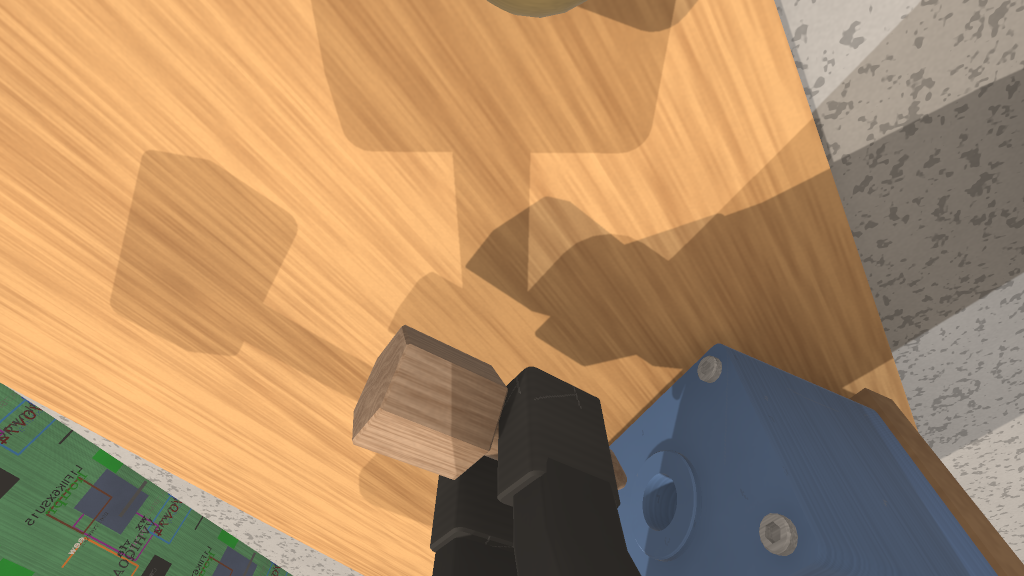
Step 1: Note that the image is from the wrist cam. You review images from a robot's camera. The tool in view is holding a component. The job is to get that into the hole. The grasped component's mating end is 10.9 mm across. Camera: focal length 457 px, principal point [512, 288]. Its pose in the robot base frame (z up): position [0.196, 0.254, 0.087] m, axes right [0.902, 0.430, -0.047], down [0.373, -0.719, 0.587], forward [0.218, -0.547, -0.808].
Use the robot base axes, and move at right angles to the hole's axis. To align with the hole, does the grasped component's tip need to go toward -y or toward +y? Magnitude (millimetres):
+y, 0.2 mm
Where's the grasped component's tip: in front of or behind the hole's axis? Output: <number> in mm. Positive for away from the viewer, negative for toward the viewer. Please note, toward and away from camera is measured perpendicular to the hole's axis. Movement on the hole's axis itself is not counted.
1.5
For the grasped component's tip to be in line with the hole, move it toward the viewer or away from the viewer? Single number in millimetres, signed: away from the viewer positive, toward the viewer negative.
-1.5
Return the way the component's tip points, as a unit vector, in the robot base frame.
[0.98, -0.17, -0.06]
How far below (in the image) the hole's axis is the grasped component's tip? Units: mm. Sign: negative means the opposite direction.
-1.7
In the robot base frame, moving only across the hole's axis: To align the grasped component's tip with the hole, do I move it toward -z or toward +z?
+z
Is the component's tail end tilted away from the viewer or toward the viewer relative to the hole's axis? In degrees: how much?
Toward, 10 degrees
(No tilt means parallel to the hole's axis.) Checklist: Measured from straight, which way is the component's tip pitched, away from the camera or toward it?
The tip is pitched 10° away from the camera.
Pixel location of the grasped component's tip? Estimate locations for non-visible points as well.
[621, 480]
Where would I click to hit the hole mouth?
[659, 501]
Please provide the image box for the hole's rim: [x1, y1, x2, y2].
[642, 473, 677, 530]
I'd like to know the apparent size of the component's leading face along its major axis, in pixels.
17 px
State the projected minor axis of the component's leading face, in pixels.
11 px
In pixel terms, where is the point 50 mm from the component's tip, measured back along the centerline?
[425, 399]
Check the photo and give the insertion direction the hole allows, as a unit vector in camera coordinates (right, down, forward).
[0.90, 0.37, 0.22]
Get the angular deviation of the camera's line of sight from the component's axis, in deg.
48 degrees
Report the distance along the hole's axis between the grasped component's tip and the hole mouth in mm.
9.5 mm
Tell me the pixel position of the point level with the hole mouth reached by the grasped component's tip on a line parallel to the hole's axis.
[656, 492]
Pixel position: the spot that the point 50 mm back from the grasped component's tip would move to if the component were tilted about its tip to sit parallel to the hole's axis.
[410, 410]
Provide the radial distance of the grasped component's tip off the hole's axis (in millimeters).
2.3 mm
